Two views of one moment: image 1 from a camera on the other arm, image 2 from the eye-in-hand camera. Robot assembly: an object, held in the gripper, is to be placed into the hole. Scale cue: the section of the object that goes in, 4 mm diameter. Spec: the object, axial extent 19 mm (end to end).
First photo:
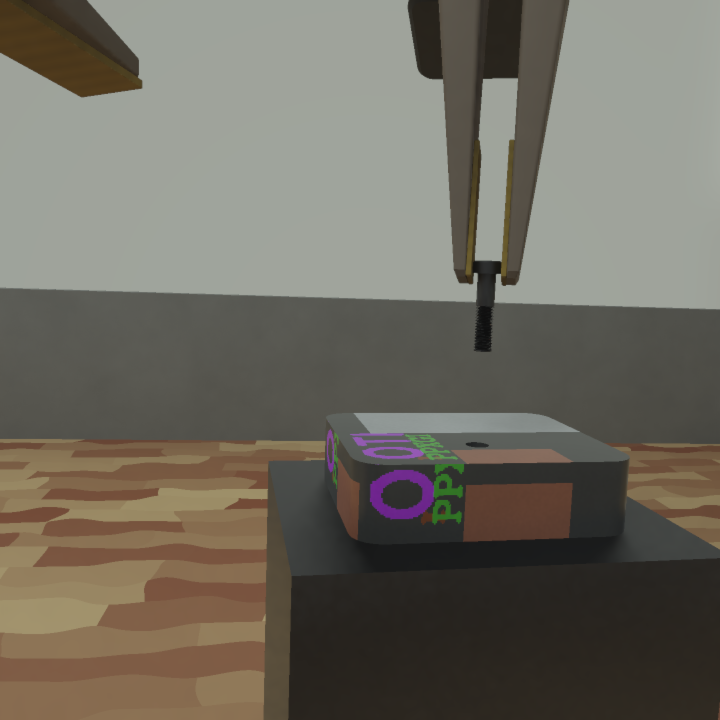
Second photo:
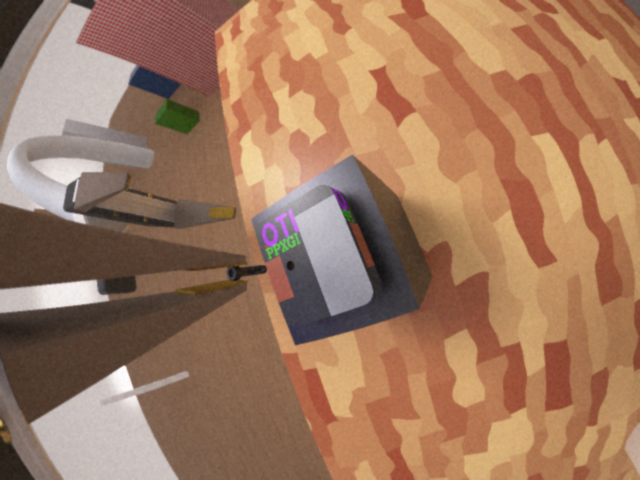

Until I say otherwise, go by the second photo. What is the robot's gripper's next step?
It's lined up and straight, so push it straight in.
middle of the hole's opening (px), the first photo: (477, 444)
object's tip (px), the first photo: (482, 351)
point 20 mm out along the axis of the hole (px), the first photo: (482, 353)
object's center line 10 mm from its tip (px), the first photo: (485, 304)
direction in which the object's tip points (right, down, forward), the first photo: [-0.04, 0.99, 0.12]
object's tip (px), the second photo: (263, 269)
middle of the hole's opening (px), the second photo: (290, 265)
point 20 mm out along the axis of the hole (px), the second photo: (264, 269)
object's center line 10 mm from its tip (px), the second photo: (247, 271)
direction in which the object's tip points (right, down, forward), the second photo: [0.48, 0.01, 0.88]
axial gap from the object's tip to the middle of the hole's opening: 21 mm
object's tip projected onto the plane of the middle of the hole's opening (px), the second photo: (290, 265)
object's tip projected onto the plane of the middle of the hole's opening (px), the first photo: (477, 444)
